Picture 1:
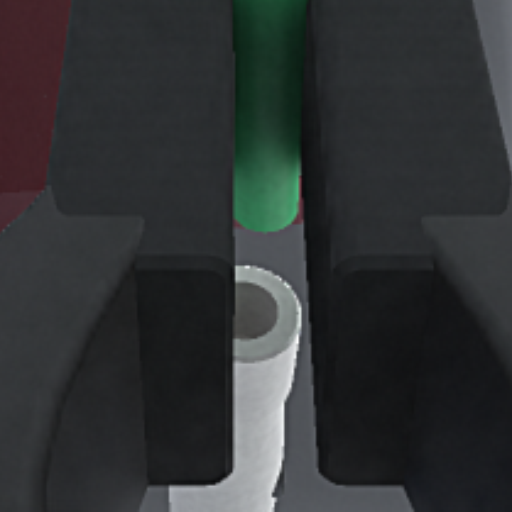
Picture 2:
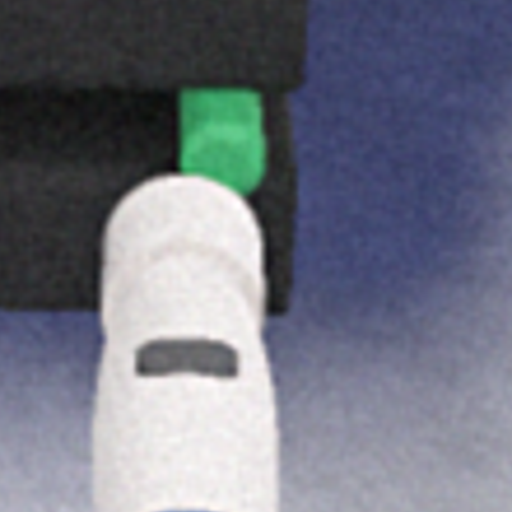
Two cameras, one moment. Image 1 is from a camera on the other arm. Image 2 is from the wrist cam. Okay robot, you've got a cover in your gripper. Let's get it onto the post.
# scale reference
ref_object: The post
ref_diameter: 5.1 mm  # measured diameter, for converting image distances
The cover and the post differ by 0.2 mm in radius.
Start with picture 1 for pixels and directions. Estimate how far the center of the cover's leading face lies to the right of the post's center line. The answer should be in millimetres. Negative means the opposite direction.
-1.4
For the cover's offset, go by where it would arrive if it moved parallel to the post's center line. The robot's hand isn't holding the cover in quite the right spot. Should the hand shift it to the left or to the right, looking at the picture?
It should shift it to the right.
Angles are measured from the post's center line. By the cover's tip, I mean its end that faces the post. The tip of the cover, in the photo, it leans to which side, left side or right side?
right
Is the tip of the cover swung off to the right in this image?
Yes.
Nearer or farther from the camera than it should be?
nearer
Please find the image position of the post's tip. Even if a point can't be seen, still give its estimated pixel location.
[264, 213]
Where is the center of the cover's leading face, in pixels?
[243, 310]
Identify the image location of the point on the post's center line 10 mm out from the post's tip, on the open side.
[262, 297]
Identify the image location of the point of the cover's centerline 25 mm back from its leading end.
[223, 486]
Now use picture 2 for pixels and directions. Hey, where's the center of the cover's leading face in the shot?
[182, 246]
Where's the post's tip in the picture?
[222, 167]
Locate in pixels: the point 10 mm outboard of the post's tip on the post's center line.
[225, 234]
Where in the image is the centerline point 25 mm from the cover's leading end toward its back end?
[185, 475]
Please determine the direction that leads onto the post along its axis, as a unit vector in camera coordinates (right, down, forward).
[0.00, -0.61, 0.79]
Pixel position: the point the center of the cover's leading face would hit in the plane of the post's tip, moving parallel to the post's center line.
[181, 190]
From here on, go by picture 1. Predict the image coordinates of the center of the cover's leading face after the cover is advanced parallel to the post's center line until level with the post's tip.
[244, 238]
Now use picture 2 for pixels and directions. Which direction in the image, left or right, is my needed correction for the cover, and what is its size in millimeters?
Right, 2.6 mm
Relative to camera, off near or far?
Far
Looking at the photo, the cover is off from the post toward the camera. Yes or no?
No
